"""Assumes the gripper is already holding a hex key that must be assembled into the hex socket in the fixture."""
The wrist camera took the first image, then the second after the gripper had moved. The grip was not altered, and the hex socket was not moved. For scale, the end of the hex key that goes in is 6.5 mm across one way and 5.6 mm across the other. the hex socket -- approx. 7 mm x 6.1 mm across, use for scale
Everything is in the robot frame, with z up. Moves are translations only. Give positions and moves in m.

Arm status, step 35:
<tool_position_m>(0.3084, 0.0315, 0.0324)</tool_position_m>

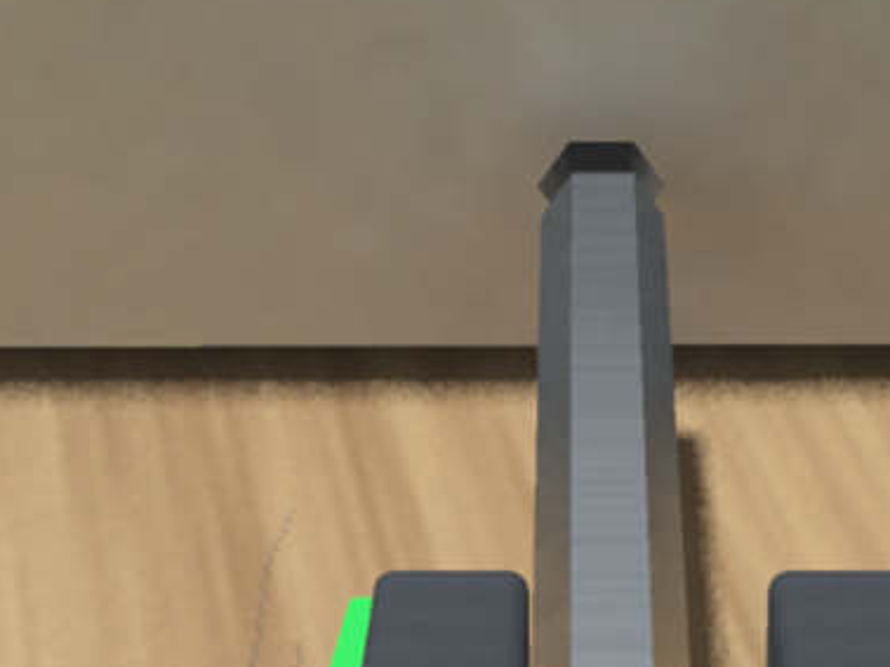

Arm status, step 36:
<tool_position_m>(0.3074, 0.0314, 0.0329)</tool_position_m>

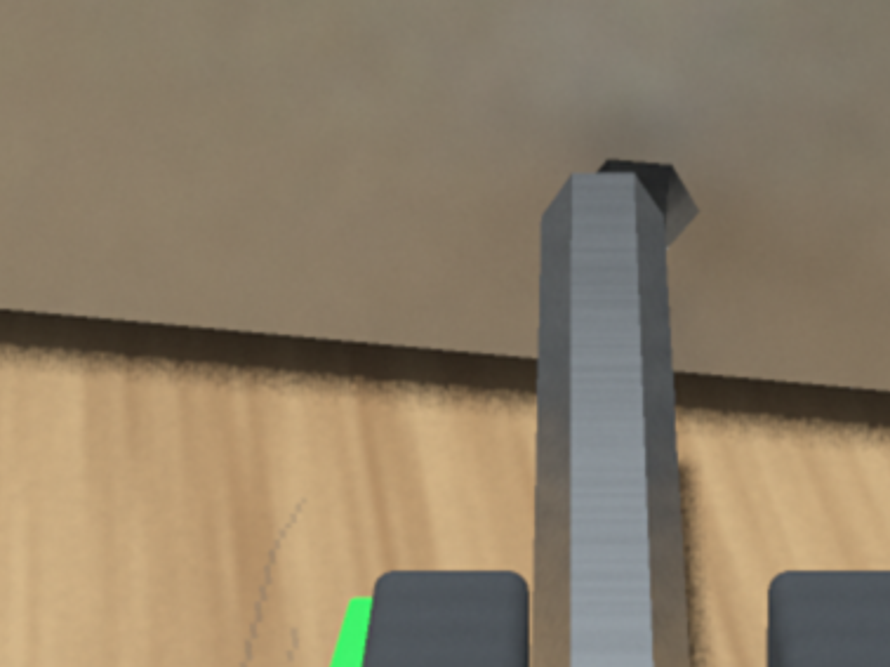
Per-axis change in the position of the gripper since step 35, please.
(-0.0010, -0.0001, 0.0005)
